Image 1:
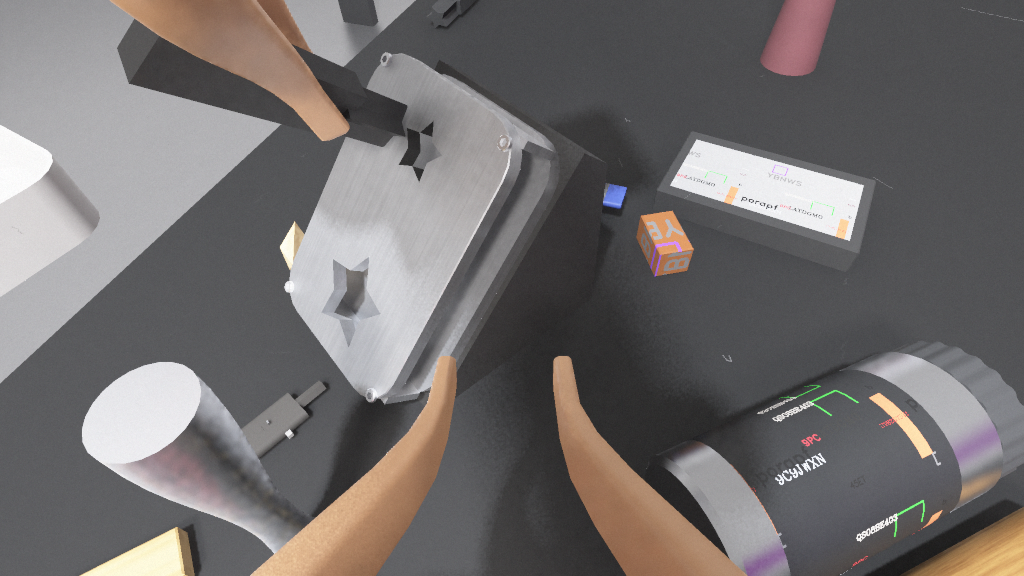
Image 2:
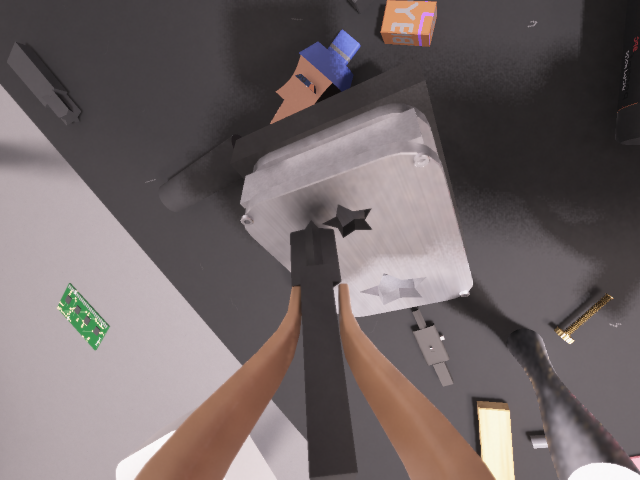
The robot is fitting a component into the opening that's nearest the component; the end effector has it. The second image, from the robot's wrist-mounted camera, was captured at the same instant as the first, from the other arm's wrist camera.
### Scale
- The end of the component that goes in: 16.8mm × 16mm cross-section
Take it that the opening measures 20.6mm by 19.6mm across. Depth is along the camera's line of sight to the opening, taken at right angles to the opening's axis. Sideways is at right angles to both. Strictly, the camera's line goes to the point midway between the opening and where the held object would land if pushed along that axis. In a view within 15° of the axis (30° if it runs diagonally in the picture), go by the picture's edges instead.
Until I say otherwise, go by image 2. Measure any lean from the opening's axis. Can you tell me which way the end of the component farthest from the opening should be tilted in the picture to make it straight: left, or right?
Left
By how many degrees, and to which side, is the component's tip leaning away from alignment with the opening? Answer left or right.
5 degrees, left
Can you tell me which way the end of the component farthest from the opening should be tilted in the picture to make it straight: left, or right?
Left
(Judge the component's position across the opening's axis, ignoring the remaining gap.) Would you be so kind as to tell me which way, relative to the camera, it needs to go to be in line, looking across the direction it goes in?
Toward the camera
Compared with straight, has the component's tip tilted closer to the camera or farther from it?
Farther from the camera.
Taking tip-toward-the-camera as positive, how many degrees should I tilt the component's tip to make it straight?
4 degrees
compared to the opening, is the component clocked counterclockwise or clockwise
clockwise
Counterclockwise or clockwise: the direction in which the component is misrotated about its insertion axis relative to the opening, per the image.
clockwise
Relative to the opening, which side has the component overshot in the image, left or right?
Left
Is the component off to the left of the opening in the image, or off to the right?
It's off to the left.
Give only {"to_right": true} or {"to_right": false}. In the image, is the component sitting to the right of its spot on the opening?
{"to_right": false}
